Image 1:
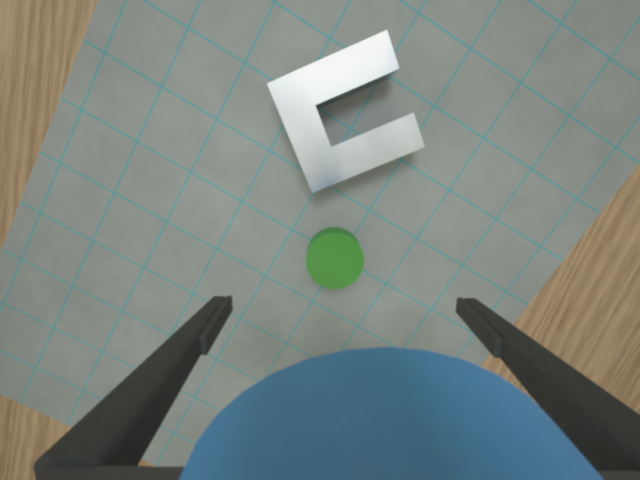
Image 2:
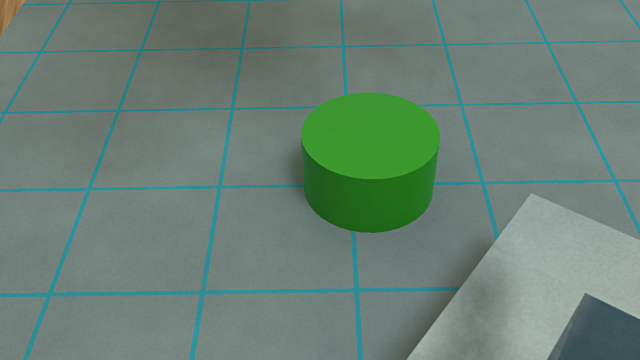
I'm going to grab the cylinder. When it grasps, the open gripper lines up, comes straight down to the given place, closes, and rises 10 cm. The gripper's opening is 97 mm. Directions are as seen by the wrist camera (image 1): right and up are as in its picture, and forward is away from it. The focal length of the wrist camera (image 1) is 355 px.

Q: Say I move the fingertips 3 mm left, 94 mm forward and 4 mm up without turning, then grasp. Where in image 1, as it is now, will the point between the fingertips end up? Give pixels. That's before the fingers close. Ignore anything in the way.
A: (331, 274)

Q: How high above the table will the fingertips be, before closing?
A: 24 mm

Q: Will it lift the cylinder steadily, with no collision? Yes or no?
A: No
